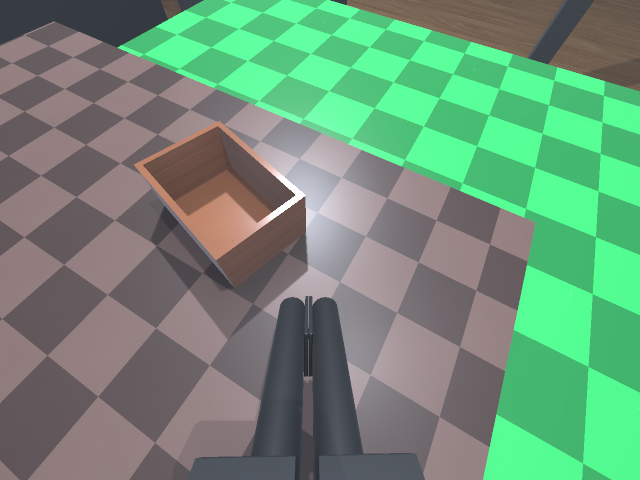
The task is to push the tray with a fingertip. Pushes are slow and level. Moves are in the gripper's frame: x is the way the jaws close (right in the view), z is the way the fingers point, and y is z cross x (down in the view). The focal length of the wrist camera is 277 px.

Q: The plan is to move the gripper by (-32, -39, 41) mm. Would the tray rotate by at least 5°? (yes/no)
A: no

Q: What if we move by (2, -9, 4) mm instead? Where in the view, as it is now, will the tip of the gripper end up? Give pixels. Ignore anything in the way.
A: (312, 295)

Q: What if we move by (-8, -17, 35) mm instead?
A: (295, 258)
